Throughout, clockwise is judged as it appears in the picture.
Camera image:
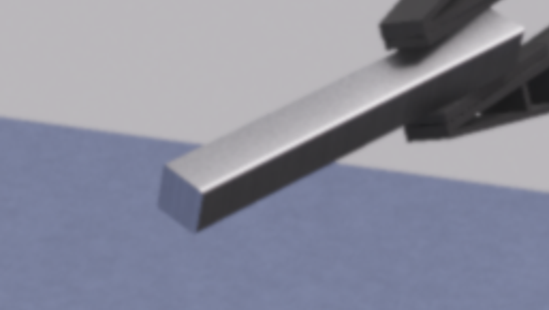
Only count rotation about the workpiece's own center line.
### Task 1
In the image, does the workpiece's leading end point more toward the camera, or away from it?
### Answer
Toward

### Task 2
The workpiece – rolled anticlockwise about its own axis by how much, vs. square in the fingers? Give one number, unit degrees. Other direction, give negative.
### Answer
-31.4
